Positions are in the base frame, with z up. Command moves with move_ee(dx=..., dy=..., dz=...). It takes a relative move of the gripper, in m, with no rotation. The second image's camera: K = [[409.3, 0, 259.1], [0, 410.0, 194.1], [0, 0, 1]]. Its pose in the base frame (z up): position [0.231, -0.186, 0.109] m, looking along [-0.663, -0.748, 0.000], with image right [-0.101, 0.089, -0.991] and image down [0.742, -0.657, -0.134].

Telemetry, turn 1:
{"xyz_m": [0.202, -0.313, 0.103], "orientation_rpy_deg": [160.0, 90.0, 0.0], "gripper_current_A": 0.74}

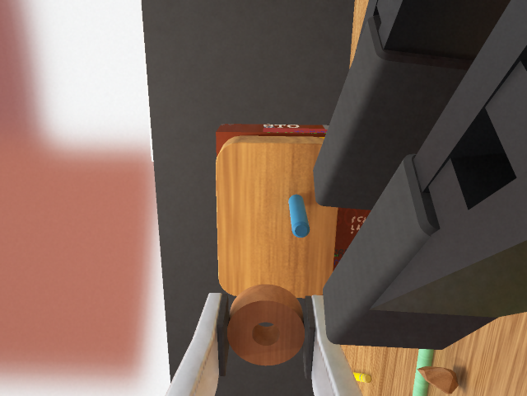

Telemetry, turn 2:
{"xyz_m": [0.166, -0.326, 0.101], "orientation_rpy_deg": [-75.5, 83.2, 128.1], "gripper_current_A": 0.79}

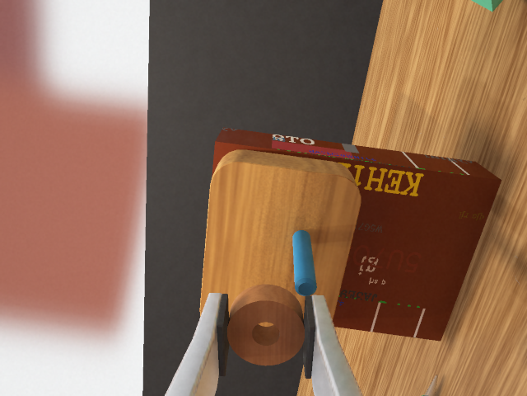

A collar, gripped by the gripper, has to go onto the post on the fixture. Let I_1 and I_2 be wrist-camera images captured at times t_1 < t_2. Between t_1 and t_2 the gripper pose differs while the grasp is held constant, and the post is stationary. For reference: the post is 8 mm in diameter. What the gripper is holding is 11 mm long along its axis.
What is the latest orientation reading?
[-75.5, 83.2, 128.1]

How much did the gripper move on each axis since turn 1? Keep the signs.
[-0.036, -0.013, -0.002]
